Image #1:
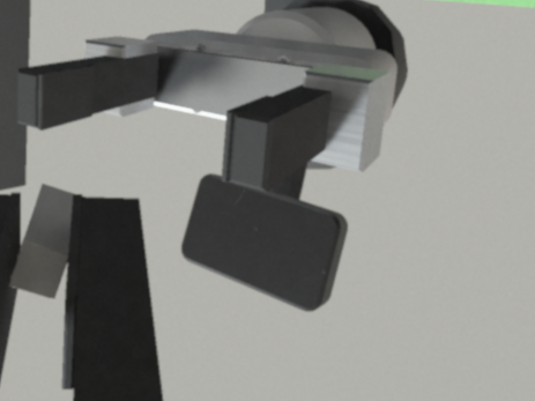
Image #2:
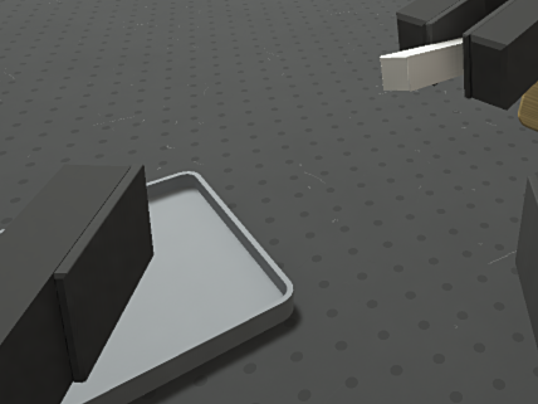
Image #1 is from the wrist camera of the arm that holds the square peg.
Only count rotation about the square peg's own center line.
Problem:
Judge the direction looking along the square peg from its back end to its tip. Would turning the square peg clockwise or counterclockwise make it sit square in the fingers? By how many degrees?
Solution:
Counterclockwise, 16°
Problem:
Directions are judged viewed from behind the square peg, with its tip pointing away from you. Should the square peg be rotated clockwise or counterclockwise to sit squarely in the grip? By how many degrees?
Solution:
Counterclockwise, 16°
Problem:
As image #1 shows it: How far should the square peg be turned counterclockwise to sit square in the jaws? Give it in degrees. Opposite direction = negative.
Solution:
16
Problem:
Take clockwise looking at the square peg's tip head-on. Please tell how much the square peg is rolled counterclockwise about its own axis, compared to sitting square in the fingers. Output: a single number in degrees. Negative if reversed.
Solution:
16
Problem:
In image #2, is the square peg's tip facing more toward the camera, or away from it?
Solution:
Toward
